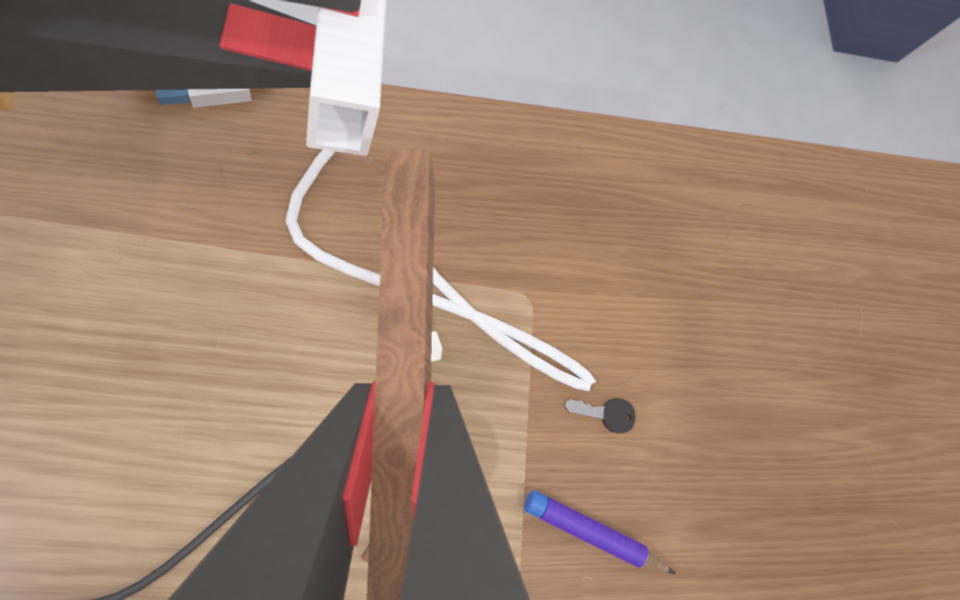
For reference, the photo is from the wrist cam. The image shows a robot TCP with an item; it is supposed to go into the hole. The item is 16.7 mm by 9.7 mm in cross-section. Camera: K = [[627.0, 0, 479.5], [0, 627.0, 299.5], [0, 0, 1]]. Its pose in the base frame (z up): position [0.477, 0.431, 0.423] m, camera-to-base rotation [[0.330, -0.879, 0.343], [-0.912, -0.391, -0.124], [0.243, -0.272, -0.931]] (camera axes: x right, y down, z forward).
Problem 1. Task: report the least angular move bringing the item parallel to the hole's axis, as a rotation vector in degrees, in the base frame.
[-1, 3, -1]
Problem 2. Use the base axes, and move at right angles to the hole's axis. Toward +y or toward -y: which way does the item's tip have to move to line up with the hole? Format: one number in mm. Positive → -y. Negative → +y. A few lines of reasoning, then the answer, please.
Move to the right ≈ -16.3 mm, along [0.33, -0.94, 0.06]
Move away from the viewer ≈ -2.5 mm, along [0.01, -0.06, -1.00]
y: -16.3 × -0.94 + -2.5 × -0.06 = 15.5 mm
Answer: -15.5
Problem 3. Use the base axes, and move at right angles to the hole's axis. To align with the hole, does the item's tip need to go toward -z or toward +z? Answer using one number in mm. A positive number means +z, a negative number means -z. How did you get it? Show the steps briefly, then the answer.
Move to the right ≈ -16.3 mm, along [0.33, -0.94, 0.06]
Move away from the viewer ≈ -2.5 mm, along [0.01, -0.06, -1.00]
z: -16.3 × 0.06 + -2.5 × -1.0 = 1.5 mm
Answer: 1.5
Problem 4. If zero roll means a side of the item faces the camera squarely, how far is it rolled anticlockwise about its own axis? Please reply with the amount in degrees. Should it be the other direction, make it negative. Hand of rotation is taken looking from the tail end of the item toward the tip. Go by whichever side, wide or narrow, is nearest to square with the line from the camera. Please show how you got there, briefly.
Across its tip, its midline runs from [390, 166] to [432, 166]
Square to the camera, that would run from [390, 164] to [432, 167]
So it's rolled about 7° anticlockwise
Answer: 7
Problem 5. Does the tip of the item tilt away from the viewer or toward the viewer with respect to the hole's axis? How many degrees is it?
Toward, 3°
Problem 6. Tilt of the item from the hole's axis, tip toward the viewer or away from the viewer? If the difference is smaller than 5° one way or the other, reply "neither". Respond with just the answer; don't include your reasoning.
neither
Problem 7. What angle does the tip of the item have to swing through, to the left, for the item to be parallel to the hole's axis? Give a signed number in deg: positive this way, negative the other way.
-1
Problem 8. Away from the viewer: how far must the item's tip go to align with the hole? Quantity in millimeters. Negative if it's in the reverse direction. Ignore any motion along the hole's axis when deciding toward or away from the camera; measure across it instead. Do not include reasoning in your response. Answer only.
-2.5
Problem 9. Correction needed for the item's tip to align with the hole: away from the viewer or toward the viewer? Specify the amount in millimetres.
Toward, 2.5 mm
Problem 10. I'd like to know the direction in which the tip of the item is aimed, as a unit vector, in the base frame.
[0.94, 0.35, 0.05]
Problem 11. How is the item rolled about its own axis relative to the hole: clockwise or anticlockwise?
Anticlockwise
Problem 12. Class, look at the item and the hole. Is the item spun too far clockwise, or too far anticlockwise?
anticlockwise
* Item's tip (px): [411, 166]
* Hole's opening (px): [341, 128]
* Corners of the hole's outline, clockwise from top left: [319, 102], [368, 111], [359, 150], [315, 143]
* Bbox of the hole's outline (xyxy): [315, 102, 368, 150]
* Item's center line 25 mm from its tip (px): [408, 270]
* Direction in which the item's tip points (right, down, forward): [0.00, -0.97, 0.23]
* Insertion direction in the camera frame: [0.01, -0.96, 0.29]
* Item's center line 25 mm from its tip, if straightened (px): [407, 268]
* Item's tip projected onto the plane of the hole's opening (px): [412, 141]
